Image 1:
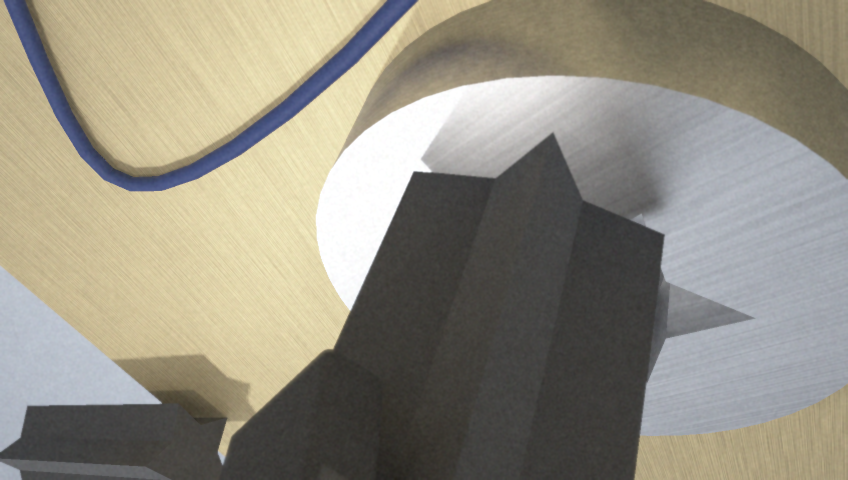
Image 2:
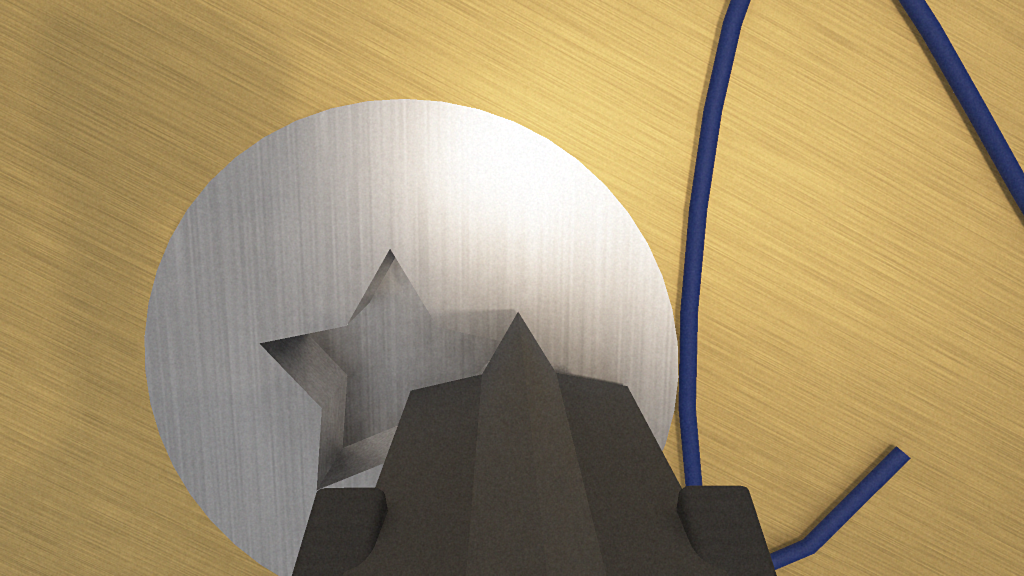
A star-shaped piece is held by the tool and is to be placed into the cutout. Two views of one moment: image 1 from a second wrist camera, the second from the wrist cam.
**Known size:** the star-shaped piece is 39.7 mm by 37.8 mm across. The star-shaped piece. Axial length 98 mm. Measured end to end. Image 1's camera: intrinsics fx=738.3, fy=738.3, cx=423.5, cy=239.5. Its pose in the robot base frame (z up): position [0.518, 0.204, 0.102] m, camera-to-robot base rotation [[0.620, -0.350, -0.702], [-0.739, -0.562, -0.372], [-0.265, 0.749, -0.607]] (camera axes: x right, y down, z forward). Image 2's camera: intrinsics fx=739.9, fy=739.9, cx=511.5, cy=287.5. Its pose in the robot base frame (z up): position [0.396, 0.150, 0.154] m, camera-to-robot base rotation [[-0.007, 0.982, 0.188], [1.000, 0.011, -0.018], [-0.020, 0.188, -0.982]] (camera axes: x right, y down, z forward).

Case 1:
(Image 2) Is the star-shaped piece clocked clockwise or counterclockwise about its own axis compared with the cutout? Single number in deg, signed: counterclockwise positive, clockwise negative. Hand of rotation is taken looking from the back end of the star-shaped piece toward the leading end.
1
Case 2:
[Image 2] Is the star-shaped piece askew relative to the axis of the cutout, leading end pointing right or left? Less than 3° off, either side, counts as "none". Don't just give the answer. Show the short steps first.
Leading end at [519, 421]
30 mm back along its center line: [525, 497]
If it were straight, that would be at [517, 497]
The difference has a component of 7.1 px right
At about 6.88 px/mm, that's 7.1 / 6.88 = 1.0 mm
Its back end leans asin(1.0 / 30) = 2° that way, so its leading end points left
=> none
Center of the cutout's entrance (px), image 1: [598, 306]
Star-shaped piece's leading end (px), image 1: [529, 228]
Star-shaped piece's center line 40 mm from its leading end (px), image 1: [465, 454]
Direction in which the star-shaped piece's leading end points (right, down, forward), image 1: [0.29, -0.73, 0.62]
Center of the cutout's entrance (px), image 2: [393, 386]
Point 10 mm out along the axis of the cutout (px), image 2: [383, 405]
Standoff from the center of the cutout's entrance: 2.1 mm
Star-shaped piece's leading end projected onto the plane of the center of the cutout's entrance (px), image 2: [519, 417]
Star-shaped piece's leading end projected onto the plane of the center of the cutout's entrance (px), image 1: [531, 219]
